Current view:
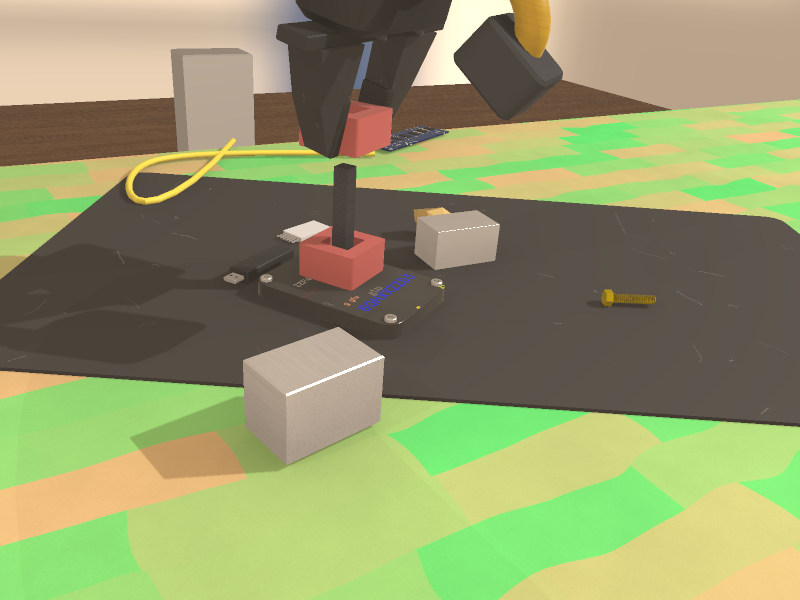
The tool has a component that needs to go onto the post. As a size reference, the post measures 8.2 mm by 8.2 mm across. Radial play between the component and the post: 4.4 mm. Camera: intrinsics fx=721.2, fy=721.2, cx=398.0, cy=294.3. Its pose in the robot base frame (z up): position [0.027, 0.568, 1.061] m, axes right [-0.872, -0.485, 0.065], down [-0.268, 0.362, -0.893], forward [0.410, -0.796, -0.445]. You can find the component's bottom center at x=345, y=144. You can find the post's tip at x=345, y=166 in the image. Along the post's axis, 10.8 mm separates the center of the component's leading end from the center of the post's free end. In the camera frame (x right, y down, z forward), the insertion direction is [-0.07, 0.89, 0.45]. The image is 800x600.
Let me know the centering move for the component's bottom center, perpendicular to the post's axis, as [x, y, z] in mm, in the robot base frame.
[0.2, -0.8, 0.0]
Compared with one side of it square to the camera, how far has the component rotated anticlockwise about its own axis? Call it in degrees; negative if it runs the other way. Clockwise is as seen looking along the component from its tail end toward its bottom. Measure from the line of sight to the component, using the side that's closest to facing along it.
-32
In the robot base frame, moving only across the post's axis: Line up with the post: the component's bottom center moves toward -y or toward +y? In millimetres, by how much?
-y, 0.8 mm
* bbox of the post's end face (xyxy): [333, 162, 356, 169]
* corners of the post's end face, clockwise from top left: x=333, y=166, x=342, y=162, x=356, y=165, x=347, y=169
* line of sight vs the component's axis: 75°
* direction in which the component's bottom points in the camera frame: [-0.07, 0.89, 0.44]
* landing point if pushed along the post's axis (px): x=344, y=166
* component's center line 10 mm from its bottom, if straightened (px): x=346, y=124
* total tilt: 0°
